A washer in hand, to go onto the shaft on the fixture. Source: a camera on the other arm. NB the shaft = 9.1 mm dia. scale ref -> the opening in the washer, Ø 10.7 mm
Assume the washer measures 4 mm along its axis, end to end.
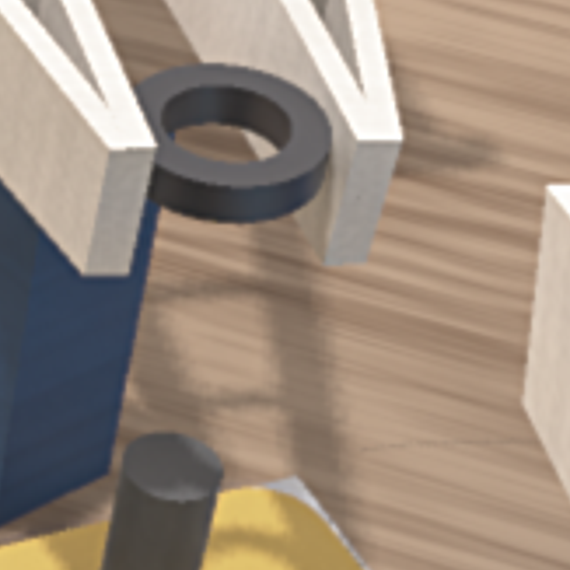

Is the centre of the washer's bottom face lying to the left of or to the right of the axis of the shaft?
Left

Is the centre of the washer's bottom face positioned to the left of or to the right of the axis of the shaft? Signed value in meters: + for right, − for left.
-0.001

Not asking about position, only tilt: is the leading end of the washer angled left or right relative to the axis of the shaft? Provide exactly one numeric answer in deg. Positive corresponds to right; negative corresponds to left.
2

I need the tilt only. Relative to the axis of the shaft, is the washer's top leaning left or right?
Left

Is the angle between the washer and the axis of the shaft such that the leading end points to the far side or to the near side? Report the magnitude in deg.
Far side, 1°

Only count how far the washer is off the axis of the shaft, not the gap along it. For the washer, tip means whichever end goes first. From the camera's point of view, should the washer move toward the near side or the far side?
Toward the near side.

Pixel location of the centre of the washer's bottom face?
(220, 163)

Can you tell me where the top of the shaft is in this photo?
(172, 465)

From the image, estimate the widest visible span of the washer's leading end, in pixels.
209 px

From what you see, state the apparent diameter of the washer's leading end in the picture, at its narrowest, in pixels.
122 px

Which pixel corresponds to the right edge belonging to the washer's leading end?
(323, 180)

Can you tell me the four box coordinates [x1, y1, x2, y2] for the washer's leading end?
[117, 102, 324, 227]

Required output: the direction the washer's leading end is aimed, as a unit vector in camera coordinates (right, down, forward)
[-0.03, 0.75, 0.66]

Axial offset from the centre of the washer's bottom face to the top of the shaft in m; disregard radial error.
0.031 m

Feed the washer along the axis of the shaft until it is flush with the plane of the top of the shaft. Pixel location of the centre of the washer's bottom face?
(161, 439)

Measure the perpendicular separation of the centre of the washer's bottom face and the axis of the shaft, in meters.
0.004 m
